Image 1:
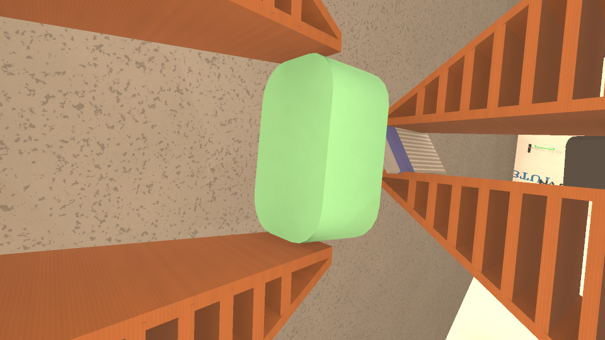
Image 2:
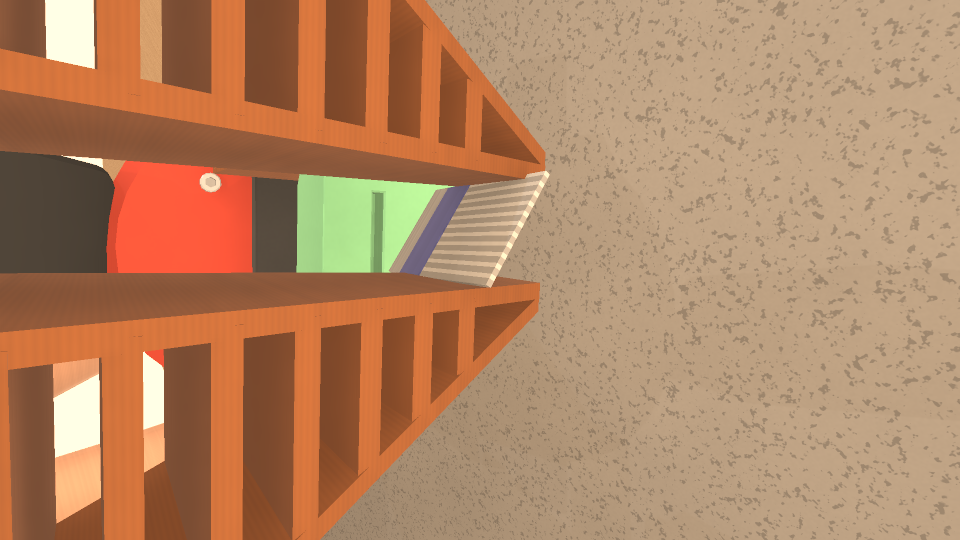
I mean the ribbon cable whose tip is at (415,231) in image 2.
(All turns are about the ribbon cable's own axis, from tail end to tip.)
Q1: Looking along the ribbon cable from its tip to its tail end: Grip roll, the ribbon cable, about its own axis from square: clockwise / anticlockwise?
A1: anticlockwise
